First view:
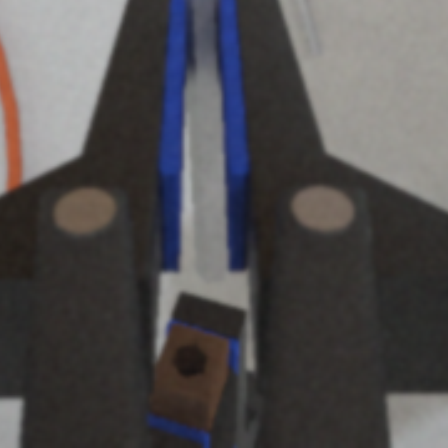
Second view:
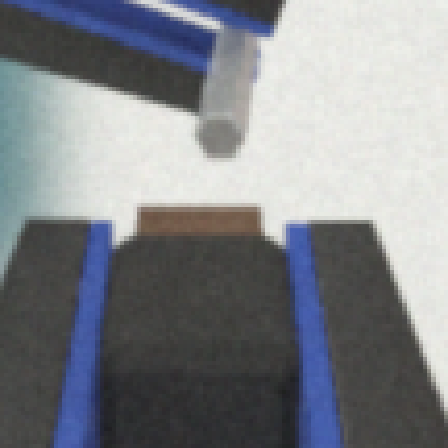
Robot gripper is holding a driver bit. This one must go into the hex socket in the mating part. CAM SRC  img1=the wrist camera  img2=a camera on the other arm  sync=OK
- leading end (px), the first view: (213,271)
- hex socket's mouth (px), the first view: (189,358)
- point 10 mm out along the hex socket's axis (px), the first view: (190,309)
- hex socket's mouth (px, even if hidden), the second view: (199,253)
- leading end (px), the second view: (219,138)
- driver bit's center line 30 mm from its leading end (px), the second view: (236,49)
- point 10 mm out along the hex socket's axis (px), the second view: (199,198)
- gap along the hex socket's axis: 16.4 mm
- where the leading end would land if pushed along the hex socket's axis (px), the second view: (222,221)
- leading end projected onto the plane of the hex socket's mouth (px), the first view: (212,353)
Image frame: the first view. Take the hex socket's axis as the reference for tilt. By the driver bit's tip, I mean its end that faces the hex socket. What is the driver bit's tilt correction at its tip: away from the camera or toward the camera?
The tip needs 5° away from the camera.
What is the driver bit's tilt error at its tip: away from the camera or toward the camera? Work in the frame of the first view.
The tip is off by 5° toward the camera.
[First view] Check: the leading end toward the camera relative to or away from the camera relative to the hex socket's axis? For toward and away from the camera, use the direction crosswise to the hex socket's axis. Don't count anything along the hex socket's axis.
away
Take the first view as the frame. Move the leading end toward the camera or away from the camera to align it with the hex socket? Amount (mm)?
toward, 0.8 mm
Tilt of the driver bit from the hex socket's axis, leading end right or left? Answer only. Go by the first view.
right
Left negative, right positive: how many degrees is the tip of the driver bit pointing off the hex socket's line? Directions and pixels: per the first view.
3°
